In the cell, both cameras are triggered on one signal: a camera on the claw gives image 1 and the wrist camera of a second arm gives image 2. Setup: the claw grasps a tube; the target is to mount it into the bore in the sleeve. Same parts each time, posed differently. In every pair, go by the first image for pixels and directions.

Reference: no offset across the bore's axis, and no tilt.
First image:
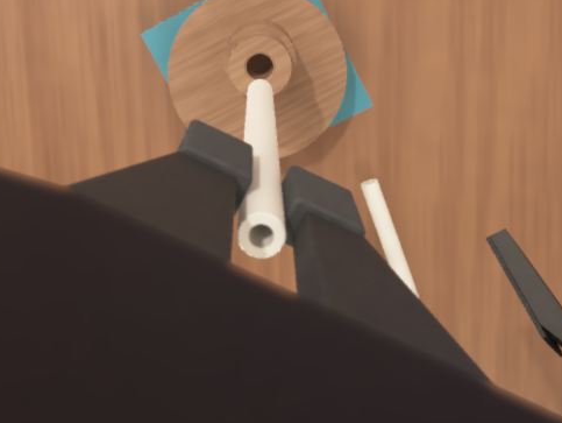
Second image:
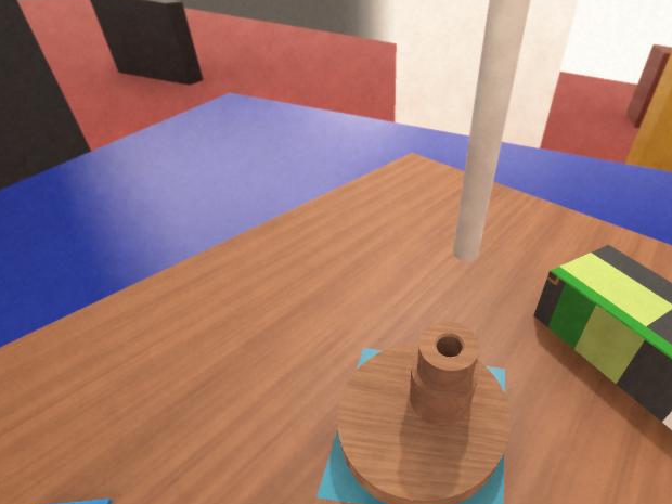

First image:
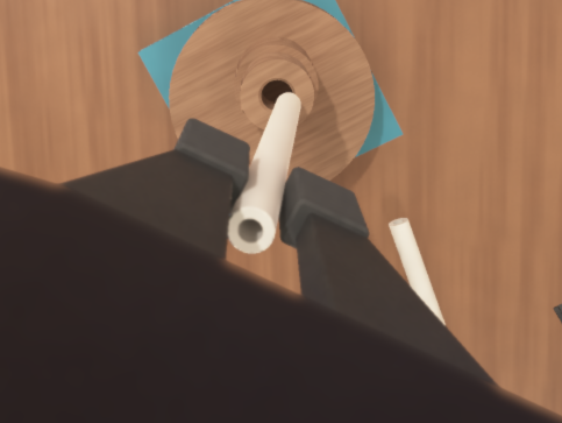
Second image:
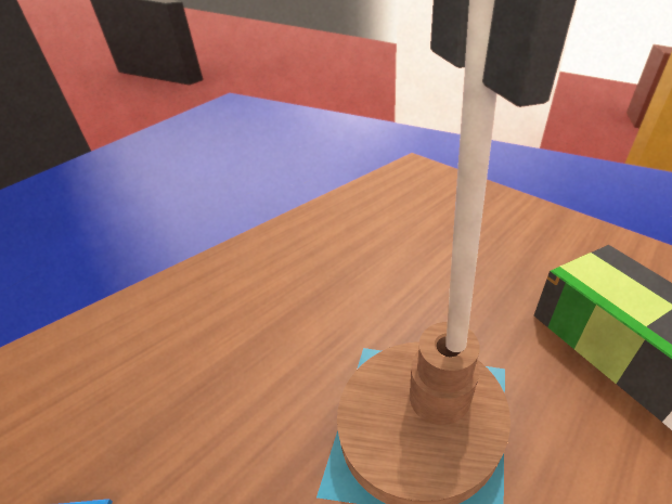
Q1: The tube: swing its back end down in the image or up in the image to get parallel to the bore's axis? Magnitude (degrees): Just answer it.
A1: 2° down
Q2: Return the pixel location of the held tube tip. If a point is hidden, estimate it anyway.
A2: (288, 104)
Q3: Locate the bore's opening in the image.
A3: (277, 96)
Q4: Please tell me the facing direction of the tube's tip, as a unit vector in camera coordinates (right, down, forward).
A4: [0.18, -0.16, 0.97]
